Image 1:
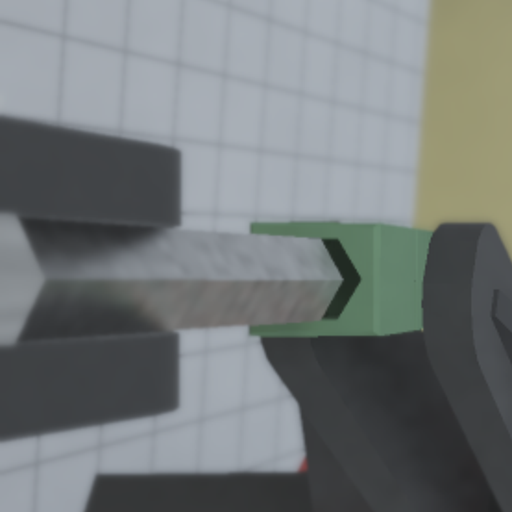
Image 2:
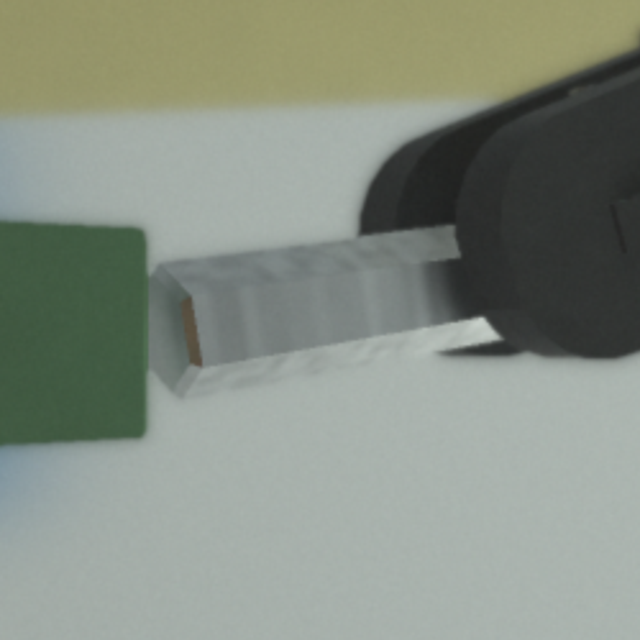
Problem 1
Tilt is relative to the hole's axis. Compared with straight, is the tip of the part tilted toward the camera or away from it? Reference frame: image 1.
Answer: The tip is tilted 9° toward the camera.
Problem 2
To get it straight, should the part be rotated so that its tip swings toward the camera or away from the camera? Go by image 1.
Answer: Away from the camera
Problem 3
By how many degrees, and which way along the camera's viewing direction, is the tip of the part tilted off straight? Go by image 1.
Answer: 9° toward the camera
